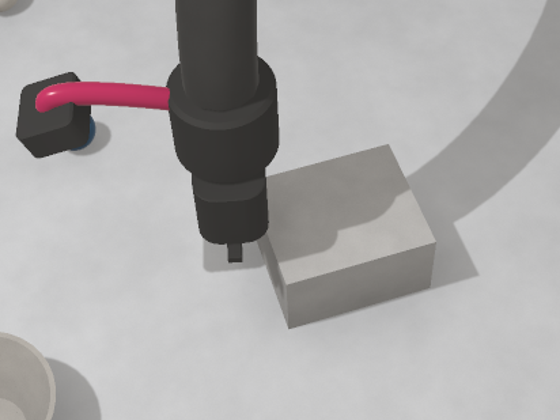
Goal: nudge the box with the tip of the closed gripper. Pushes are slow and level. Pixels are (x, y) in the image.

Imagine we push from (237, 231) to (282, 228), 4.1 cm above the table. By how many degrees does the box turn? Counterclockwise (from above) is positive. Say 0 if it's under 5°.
0
